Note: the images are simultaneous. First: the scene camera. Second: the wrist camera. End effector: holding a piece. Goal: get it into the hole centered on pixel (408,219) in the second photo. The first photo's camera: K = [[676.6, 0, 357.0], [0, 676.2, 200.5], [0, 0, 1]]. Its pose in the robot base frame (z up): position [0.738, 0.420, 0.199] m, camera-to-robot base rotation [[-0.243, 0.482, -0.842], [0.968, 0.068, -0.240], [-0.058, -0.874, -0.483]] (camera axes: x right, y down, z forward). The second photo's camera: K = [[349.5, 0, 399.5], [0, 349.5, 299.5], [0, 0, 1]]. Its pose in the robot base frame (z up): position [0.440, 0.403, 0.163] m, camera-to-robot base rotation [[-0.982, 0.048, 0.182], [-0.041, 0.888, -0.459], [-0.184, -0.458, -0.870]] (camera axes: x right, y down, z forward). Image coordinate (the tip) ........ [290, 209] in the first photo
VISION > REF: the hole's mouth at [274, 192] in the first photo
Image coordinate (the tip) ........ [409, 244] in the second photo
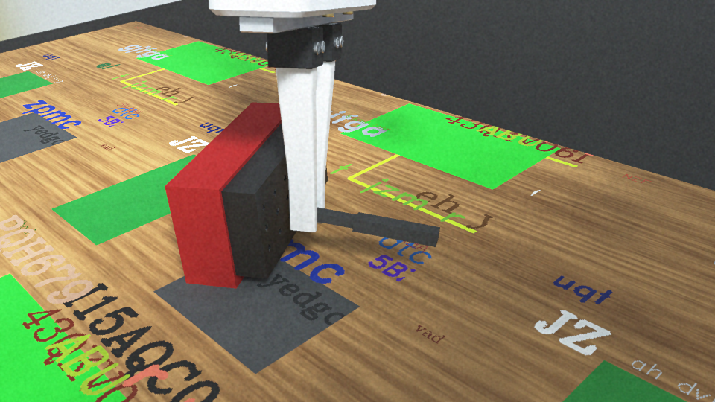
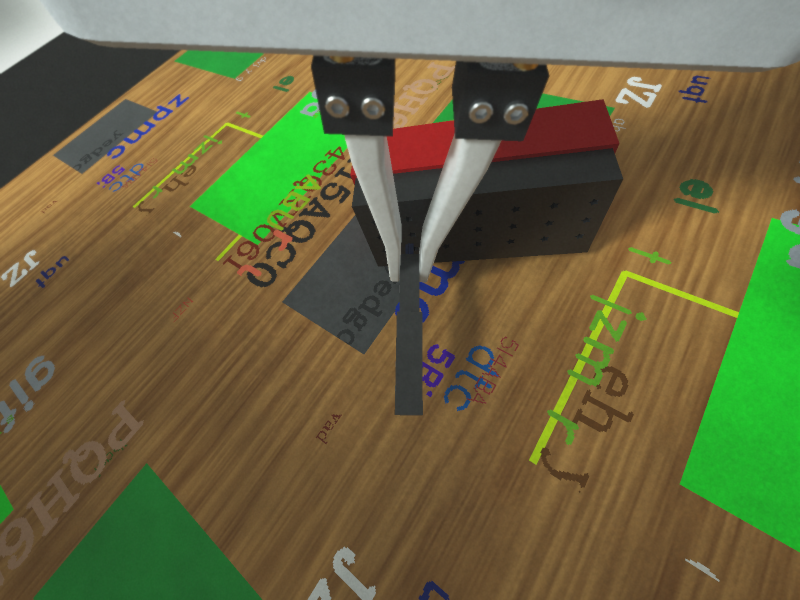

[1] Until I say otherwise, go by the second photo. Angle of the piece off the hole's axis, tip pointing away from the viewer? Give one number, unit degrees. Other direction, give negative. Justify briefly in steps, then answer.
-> Tip at [409, 244]
50 mm back along its center line: [408, 352]
If it were straight, that would be at [406, 348]
The difference has a component of 5.1 px away from the viewer
At about 0.82 px/mm, that's 5.1 / 0.82 = 6.2 mm
Its rear end leans asin(6.2 / 50) = 7° that way, so its tip points toward the viewer
Answer: -7
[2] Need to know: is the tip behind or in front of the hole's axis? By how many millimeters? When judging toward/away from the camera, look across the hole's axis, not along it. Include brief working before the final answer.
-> The second photo: tip at [409, 244], hole at [408, 219]
The first photo: tip at [290, 209], hole at [274, 192]
Let g be the gap along the axis, d the offset away from the second photo's camera, and s the offset to the right in the second photo
s ≈ 1.1 mm
In the second photo it looks 11.4 mm out along the axis: 0.76 g + 0.65 d = 11.4
In the first photo it looks 7.9 mm across the axis (down is positive): 0.95 d - 0.32 s = 7.9
Solving: g = 7.6 mm, d = 8.7 mm
Answer: behind, 8.7 mm
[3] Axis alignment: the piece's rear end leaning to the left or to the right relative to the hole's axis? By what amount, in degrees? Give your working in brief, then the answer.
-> Tip at [409, 244]
50 mm back along its center line: [408, 352]
If it were straight, that would be at [406, 348]
The difference has a component of 3.1 px to the right
At about 2.49 px/mm, that's 3.1 / 2.49 = 1.2 mm
Its rear end leans asin(1.2 / 50) = 1° that way, so its tip points to the left
Answer: right, 1°
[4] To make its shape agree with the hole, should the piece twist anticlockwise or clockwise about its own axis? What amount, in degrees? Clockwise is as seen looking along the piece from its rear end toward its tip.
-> Hard to tell from this view: somewhere between 4° clockwise and 28° anticlockwise. I'd look again from closer, or from another side.
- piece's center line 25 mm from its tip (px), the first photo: [339, 218]
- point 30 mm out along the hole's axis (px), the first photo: [332, 196]
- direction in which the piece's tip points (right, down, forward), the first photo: [-0.97, -0.18, 0.18]
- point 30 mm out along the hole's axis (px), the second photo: [406, 276]
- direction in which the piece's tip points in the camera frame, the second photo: [0.02, -0.94, 0.35]
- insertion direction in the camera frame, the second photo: [0.04, -0.89, 0.46]
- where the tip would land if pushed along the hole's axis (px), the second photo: [410, 231]
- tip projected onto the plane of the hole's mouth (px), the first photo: [276, 208]
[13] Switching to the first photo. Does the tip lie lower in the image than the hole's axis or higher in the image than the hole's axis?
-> lower
